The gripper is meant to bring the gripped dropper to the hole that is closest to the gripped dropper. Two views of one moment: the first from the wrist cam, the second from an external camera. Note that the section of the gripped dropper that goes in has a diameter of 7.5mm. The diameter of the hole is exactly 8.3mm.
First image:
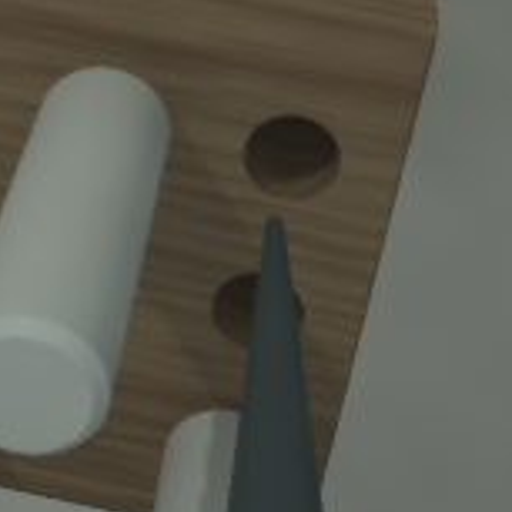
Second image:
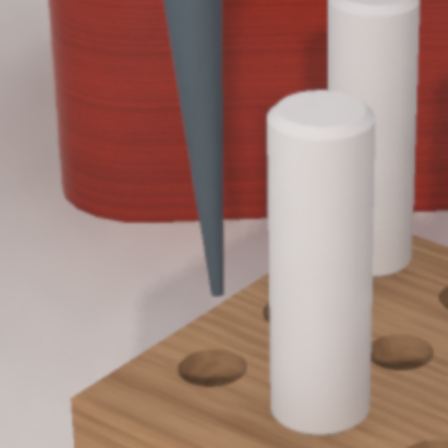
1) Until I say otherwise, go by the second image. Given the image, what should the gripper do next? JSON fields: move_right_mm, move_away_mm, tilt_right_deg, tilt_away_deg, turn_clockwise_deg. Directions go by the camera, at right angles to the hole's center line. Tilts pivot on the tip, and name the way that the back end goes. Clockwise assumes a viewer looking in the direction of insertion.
{"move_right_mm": -0.8, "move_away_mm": 0.3, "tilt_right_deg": 3, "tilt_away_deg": -2, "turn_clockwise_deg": 0}
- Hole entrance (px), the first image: (291, 158)
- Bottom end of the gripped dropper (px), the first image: (274, 223)
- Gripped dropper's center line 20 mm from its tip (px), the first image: (274, 374)
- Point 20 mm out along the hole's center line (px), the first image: (279, 289)
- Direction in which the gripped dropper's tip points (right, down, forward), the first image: [0.10, -0.42, 0.90]
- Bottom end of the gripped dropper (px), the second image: (217, 293)
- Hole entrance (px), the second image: (212, 367)
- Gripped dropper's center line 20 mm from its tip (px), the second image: (204, 137)
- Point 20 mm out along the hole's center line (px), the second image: (208, 220)
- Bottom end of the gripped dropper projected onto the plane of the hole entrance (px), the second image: (219, 368)
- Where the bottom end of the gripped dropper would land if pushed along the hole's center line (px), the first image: (281, 159)
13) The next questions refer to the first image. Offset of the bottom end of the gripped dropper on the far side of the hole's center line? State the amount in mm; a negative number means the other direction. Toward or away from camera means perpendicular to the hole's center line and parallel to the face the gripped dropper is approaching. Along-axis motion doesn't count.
0
